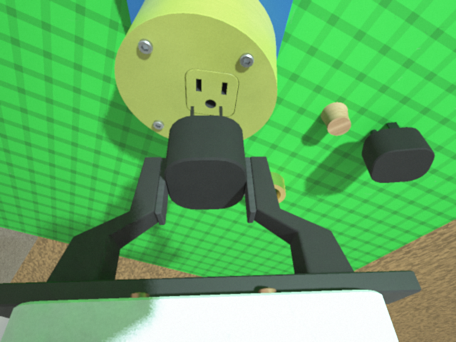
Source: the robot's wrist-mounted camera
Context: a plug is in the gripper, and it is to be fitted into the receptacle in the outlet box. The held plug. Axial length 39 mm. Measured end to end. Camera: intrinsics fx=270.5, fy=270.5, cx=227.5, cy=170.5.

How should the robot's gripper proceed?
Swing the plug's tail end 6° left and 4° farther from the camera, pivoting on its tip. Twist it 3° clockwise, as seen from its tail end. Then guide it straight in.
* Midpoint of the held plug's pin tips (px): [207, 119]
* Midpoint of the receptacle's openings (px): [211, 95]
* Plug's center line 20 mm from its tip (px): [206, 151]
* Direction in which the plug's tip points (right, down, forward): [-0.04, -0.80, 0.60]
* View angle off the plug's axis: 42°
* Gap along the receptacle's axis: 17.2 mm
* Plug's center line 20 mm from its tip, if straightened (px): [201, 152]
